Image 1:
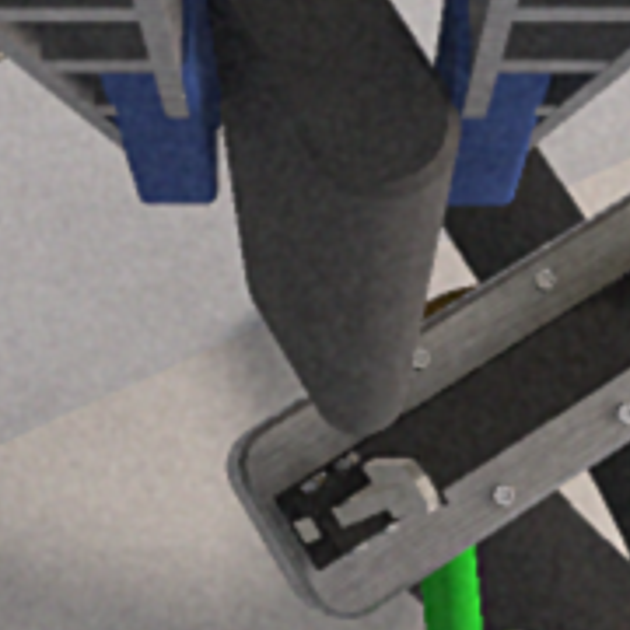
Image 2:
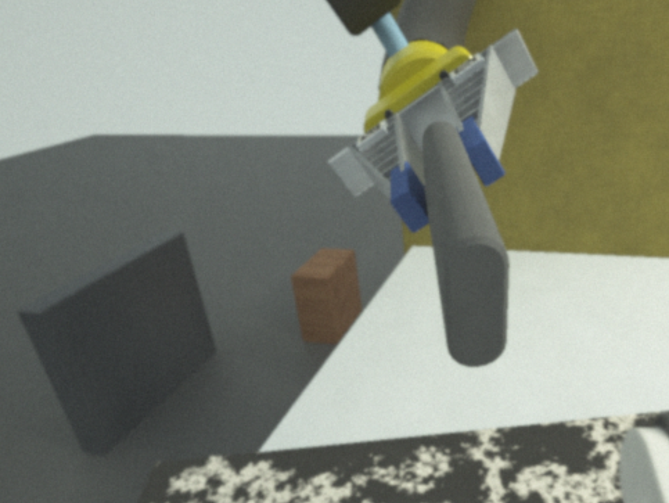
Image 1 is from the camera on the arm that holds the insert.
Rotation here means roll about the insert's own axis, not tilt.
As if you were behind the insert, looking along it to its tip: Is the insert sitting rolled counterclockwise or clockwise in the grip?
counterclockwise

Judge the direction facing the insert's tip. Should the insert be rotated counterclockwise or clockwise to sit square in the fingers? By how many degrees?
counterclockwise, 30°

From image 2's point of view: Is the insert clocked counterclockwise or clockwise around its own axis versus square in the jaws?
clockwise
